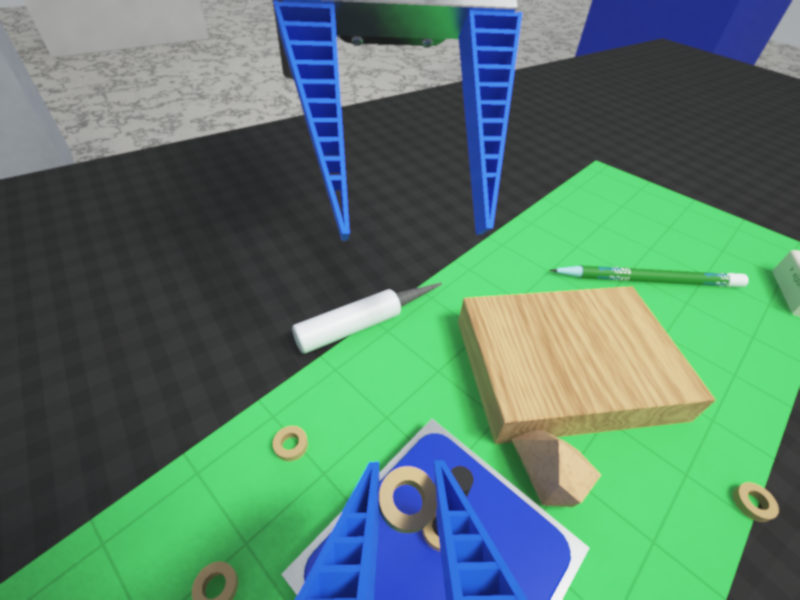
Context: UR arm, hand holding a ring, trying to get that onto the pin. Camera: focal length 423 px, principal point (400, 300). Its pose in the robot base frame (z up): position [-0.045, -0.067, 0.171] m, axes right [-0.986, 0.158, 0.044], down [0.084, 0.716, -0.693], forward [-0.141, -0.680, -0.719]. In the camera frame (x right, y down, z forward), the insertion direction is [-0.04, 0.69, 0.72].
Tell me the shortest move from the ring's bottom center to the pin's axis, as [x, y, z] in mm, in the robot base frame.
[-19.5, -7.8, 0.0]

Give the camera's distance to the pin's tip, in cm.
14.5 cm

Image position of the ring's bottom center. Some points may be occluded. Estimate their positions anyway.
(406, 501)

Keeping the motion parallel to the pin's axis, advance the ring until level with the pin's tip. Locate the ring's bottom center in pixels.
(404, 514)

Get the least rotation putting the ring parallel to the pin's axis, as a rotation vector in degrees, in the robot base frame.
[6, 4, 0]

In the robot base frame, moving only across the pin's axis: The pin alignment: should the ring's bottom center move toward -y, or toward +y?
-y

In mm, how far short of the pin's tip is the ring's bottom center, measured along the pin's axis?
10.4 mm

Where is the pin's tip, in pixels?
(461, 478)

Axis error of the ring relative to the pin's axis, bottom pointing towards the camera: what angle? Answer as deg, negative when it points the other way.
-3.2

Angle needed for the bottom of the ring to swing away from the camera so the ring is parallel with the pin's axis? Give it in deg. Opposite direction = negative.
-3.2

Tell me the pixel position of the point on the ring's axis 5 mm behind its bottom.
(408, 496)

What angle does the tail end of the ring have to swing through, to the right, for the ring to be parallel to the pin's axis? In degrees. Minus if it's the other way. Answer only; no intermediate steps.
-6.2

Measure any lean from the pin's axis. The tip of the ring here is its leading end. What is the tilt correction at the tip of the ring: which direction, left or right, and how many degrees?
Right, 6.2°

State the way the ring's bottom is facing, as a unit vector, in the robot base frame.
[0.07, -0.10, -0.99]

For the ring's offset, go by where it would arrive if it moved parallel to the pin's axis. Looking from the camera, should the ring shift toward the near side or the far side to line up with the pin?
Far side

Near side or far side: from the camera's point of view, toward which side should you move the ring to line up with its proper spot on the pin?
Far side

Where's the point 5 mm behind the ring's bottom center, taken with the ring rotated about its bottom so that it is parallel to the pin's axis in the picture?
(407, 495)
